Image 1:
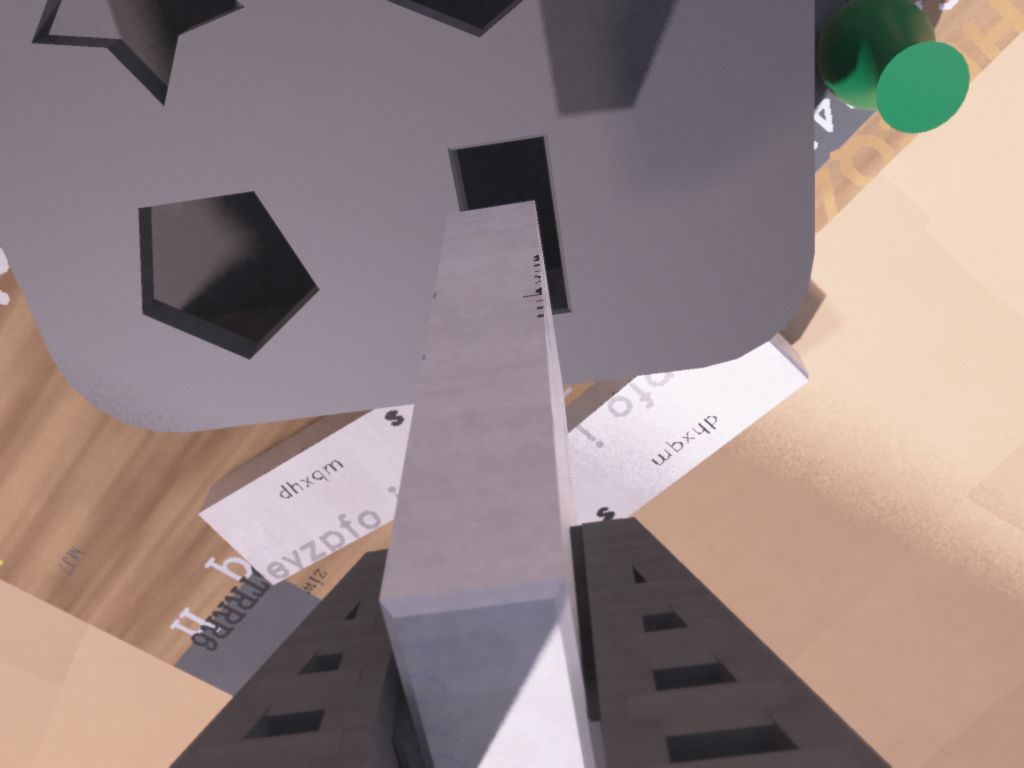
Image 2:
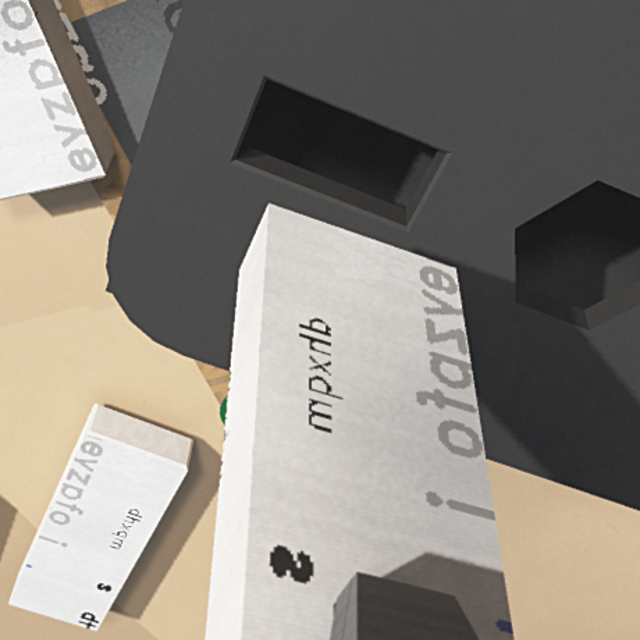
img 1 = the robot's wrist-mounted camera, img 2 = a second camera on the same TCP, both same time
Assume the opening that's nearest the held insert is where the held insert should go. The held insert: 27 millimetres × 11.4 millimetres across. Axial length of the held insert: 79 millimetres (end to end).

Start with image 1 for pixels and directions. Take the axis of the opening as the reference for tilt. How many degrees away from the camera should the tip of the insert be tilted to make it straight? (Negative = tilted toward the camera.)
-3.8°
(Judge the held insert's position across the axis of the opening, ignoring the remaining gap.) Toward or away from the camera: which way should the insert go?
Away from the camera
